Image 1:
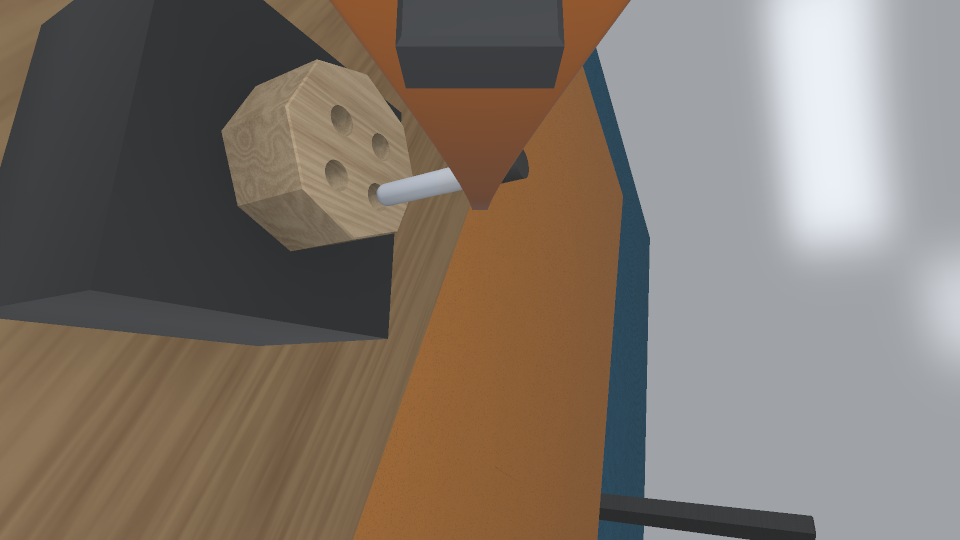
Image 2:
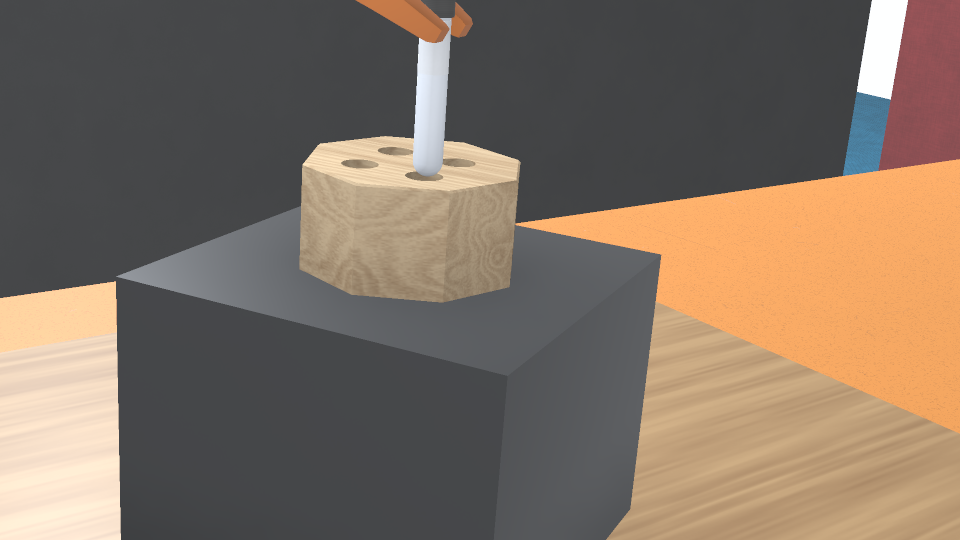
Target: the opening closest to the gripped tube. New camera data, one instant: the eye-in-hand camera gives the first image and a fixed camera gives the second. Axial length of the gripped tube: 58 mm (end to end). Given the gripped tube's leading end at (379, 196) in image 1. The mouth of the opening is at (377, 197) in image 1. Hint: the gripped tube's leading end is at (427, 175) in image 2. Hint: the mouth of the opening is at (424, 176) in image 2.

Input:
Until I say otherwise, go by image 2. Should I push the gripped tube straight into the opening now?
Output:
Yes. It's lined up and straight, so slide it straight in.
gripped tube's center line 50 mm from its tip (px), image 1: (499, 168)
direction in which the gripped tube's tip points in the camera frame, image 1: [-0.88, 0.11, 0.47]
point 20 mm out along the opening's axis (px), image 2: (428, 104)
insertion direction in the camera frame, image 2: [-0.07, 0.95, 0.31]
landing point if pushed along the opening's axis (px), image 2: (427, 176)
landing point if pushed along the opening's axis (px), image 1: (378, 196)
